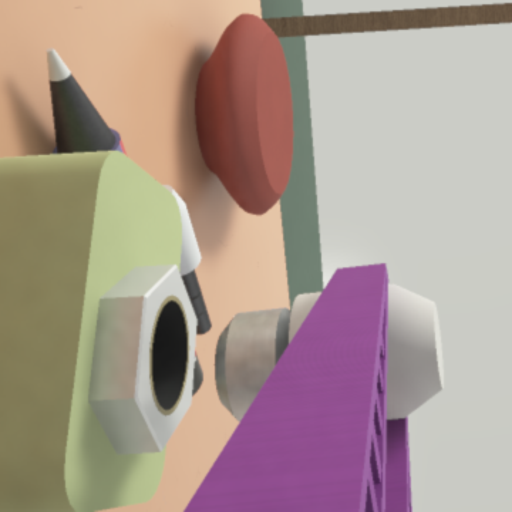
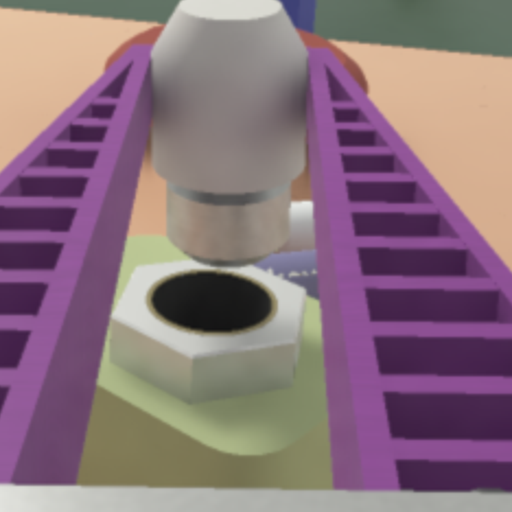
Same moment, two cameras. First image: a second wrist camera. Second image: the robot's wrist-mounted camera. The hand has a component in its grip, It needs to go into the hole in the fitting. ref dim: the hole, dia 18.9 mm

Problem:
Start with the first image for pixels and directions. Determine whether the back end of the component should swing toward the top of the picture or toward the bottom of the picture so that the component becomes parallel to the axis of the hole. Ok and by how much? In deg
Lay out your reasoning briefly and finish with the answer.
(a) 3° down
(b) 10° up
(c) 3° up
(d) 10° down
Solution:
Leading end at (226, 368)
30 mm back along its center line: (393, 350)
If it were straight, that would be at (394, 358)
The difference has a component of 8.8 px toward the top of the picture
At about 5.94 px/mm, that's 8.8 / 5.94 = 1.5 mm
Its back end leans asin(1.5 / 30) = 3° that way, so its leading end points toward the bottom of the picture
Answer: a

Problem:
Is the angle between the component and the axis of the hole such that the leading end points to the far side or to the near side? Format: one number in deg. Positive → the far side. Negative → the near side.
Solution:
2

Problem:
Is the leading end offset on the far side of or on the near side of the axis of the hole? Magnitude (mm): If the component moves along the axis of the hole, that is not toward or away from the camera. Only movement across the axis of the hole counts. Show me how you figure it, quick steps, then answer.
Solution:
The first image: leading end at (226, 368), hole at (170, 354)
The second image: leading end at (227, 247), hole at (212, 301)
Let g be the gap along the axis, d the offset away from the first image's camera, and s the offset downward in the first image
s ≈ 2.9 mm
In the first image it looks 9.5 mm out along the axis: 0.94 g + 0.33 d = 9.5
In the second image it looks 1.8 mm across the axis (right is positive): 0.53 d + 0.85 s = 1.8
Solving: g = 10.5 mm, d = -1.3 mm
Answer: Near side, 1.3 mm

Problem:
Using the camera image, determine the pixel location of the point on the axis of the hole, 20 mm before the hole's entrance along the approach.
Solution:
(280, 347)

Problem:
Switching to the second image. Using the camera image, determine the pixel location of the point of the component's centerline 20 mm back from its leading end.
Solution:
(229, 123)

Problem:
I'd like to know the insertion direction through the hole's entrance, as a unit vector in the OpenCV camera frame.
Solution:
[-0.07, 0.96, 0.28]

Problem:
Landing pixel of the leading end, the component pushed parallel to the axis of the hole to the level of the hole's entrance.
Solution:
(223, 310)

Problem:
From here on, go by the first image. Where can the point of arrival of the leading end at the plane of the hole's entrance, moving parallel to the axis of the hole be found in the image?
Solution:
(167, 371)

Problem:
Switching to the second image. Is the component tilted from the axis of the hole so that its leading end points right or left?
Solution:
Right

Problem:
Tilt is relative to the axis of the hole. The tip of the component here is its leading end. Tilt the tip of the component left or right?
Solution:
Left
